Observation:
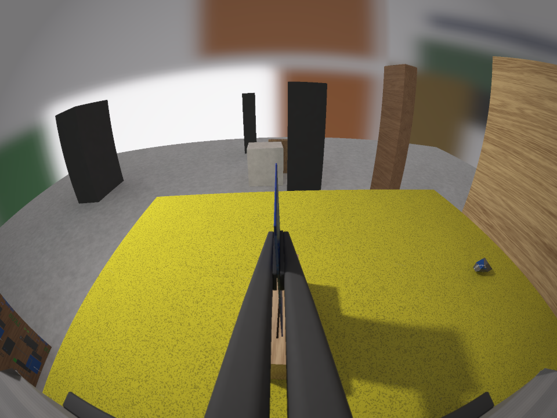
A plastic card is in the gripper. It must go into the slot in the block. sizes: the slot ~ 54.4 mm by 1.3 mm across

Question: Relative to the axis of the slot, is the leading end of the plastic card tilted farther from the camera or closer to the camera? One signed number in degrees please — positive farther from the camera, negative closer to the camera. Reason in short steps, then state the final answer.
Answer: If it were straight, the plastic card would be seen about 36° from end-on
It's seen about 33° from end-on
Its upper end leans 36 - 33 = 3° closer to the camera, so its leading end points farther from the camera
Answer: +3
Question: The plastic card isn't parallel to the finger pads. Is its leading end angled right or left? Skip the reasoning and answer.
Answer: Right
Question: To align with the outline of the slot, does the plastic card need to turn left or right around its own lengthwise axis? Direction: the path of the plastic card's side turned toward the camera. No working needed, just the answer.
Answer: Left
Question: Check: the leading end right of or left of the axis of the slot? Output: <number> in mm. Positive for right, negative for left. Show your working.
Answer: Leading end at (281, 300), slot at (279, 303)
Gap along the axis ≈ 3.7 mm
Pushed straight in, it lands at (281, 303)
Its miss has a component of 2.5 px right
Scale that way ≈ 1.45 px/mm
Offset = 2.5 / 1.45 = 1.7 mm
Answer: +1.7
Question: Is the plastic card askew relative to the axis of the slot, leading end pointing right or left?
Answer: Right
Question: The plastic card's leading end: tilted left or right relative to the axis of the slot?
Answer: Right
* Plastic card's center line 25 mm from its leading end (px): (280, 278)
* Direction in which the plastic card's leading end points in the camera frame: [0.04, 0.83, 0.55]
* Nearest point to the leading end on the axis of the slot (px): (279, 300)
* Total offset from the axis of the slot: 1.7 mm
